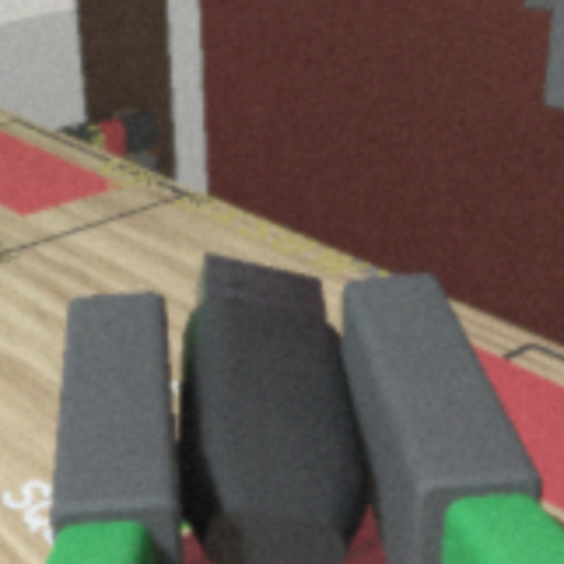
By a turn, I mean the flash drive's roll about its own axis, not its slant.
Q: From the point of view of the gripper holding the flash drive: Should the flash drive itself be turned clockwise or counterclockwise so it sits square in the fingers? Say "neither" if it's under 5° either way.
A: Counterclockwise
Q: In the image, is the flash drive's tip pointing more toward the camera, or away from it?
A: Away
